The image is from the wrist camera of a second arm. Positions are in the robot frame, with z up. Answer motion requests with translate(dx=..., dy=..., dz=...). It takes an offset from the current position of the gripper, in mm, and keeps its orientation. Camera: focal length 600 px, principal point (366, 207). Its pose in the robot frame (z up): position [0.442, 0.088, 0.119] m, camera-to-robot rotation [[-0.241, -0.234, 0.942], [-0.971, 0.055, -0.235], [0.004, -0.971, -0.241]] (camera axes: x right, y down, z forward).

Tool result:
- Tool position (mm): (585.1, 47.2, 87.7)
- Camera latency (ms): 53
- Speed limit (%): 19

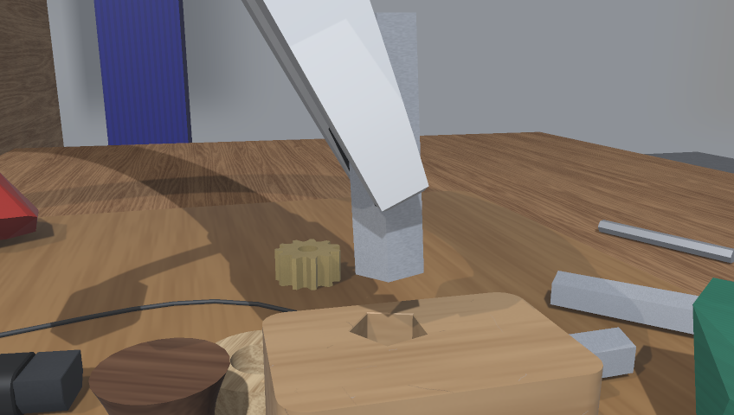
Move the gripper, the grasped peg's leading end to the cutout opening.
translate(dx=-0.9, dy=0.4, dz=-15.6)

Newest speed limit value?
19%

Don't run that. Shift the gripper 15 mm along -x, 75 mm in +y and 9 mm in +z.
translate(dx=-15.0, dy=75.0, dz=9.0)
